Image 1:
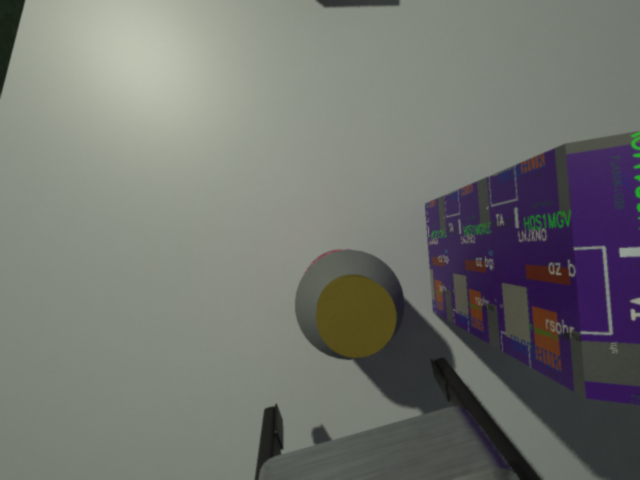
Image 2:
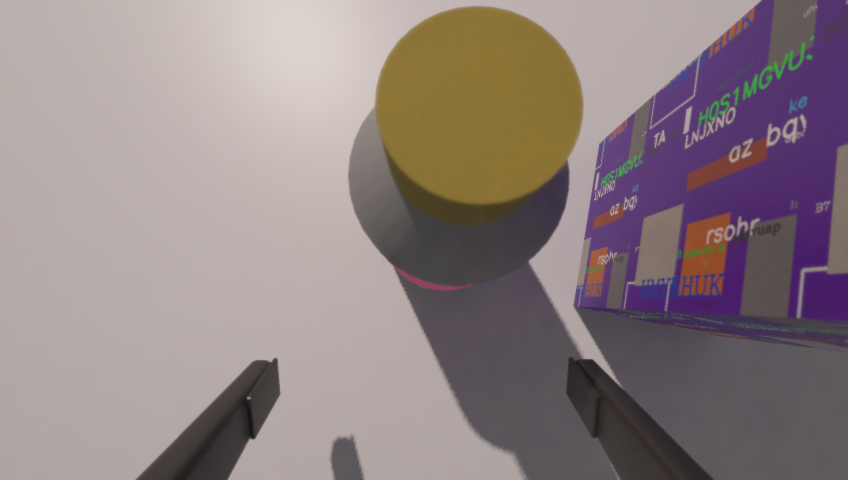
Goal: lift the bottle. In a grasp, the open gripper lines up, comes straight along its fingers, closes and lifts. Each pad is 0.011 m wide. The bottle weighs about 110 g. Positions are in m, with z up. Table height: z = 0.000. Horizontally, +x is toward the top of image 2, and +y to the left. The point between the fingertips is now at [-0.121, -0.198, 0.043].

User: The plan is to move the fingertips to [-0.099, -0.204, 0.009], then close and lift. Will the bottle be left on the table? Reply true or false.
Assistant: true

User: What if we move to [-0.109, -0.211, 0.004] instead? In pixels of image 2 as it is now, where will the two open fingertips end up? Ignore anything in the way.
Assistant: [348, 324] and [564, 323]

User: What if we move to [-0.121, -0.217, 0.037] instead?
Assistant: [350, 372] and [624, 371]
